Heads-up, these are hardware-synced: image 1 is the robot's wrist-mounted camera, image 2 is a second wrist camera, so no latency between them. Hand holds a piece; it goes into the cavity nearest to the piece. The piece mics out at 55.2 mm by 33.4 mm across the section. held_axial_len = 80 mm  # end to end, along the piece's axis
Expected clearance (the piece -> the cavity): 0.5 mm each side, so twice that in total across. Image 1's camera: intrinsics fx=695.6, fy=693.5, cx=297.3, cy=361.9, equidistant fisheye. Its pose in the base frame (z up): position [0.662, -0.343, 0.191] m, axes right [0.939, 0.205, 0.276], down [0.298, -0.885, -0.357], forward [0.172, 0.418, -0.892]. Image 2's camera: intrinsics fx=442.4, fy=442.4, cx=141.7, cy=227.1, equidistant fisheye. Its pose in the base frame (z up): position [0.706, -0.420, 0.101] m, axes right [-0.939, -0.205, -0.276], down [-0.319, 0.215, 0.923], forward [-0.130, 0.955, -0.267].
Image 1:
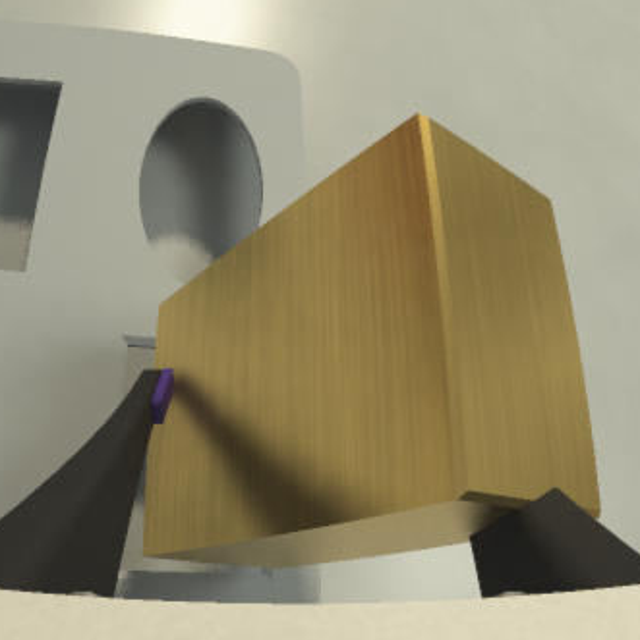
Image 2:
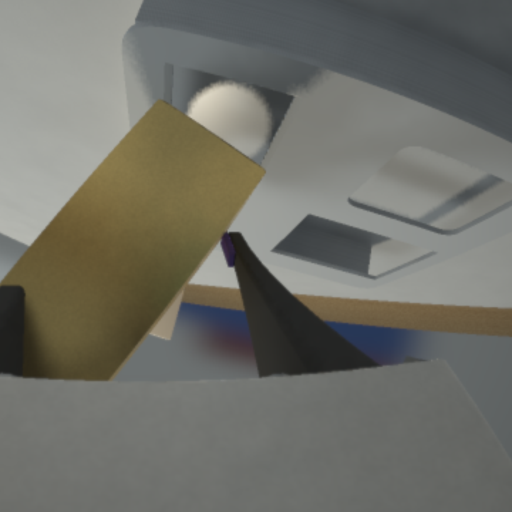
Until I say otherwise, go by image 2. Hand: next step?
Tilt the piece's back end 22° right, pivoting on its leading end. Shift the piece 2.8 mm right. Then guide it straight in.
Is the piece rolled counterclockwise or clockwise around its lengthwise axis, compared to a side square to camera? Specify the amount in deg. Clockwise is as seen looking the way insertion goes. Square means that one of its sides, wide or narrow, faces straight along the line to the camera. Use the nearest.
Counterclockwise, 8°
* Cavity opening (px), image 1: (192,455)
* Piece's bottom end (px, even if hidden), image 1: (215,439)
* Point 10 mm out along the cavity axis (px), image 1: (198,445)
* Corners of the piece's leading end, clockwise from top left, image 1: (160,311), (274,345), (272,564), (144,552)
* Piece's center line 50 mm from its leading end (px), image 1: (373,374)
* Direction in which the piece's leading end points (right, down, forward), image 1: [-0.61, 0.30, 0.73]
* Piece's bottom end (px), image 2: (200,173)
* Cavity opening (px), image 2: (220,132)
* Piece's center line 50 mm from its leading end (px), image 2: (98,301)
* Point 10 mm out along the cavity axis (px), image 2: (213,159)
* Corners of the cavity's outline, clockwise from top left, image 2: (171,68), (294,99), (253,179), (167,156)
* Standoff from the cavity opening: 15.8 mm
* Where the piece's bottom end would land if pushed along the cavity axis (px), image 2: (211,130)
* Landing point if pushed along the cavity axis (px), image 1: (204,455)
